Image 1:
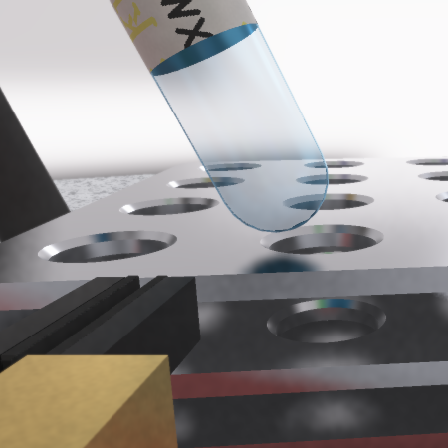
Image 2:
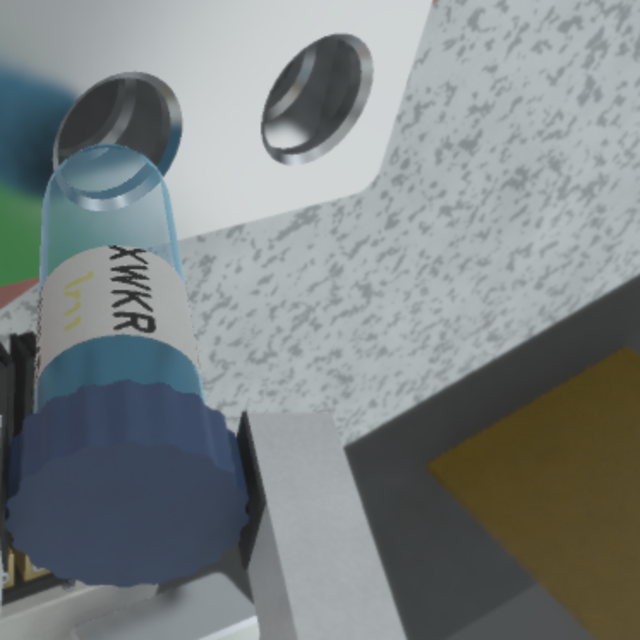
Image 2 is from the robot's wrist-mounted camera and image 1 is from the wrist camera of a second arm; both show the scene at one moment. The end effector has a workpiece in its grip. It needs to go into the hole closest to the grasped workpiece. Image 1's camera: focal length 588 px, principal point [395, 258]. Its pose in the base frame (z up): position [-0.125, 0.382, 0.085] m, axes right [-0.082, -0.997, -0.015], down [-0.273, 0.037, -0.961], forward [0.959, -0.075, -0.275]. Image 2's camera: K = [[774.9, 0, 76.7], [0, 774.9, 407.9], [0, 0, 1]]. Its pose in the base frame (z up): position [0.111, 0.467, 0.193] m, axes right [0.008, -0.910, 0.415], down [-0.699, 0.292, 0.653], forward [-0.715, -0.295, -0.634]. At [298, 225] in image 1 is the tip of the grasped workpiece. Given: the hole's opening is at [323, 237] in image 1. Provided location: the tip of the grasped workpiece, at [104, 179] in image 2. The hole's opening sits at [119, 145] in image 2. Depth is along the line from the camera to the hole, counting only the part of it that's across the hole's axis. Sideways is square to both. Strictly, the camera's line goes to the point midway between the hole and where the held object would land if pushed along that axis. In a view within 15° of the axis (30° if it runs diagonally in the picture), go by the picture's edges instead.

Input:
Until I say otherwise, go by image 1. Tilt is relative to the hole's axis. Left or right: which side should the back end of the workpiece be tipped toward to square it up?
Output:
Right
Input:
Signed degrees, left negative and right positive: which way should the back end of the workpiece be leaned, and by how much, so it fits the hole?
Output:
+24°
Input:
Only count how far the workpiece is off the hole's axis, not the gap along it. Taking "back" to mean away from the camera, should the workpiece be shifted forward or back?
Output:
back
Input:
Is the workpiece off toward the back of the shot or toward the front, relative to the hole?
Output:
Toward the front
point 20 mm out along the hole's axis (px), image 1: [319, 162]
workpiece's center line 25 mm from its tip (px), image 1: [250, 134]
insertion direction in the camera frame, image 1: [0.01, 0.96, 0.27]
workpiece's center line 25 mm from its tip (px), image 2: [108, 242]
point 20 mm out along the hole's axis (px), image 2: [162, 187]
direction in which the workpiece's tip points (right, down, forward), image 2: [-0.01, -0.72, 0.70]
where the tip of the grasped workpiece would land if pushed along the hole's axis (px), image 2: [95, 169]
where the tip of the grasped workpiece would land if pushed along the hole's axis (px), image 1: [299, 243]
